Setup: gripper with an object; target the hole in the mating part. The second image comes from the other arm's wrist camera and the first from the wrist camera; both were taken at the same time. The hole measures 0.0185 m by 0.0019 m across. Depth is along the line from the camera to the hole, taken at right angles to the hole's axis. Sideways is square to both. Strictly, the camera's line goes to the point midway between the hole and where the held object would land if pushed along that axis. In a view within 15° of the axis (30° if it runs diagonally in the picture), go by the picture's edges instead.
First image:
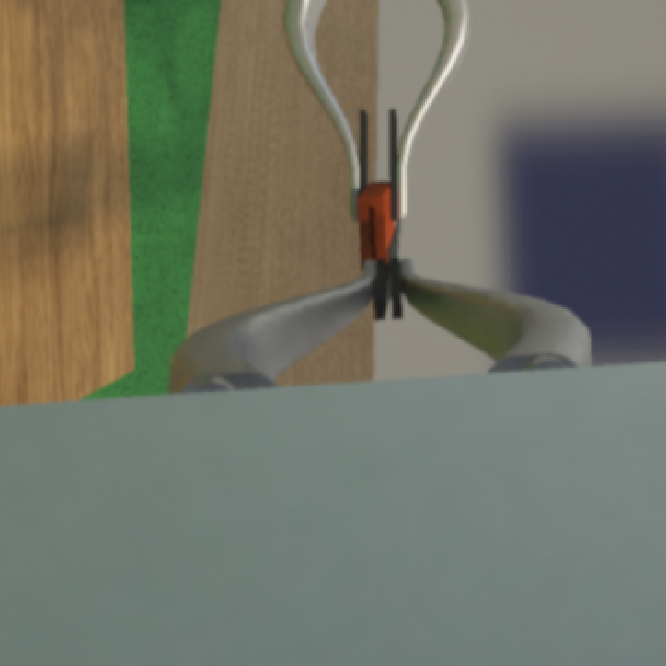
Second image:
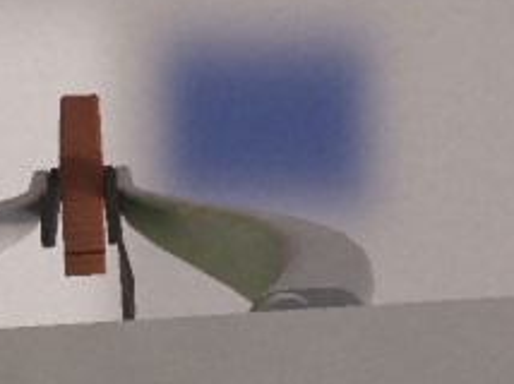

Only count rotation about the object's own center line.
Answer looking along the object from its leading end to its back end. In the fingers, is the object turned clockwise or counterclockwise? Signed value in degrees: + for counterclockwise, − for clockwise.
6
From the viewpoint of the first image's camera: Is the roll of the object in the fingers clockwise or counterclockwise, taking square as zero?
clockwise
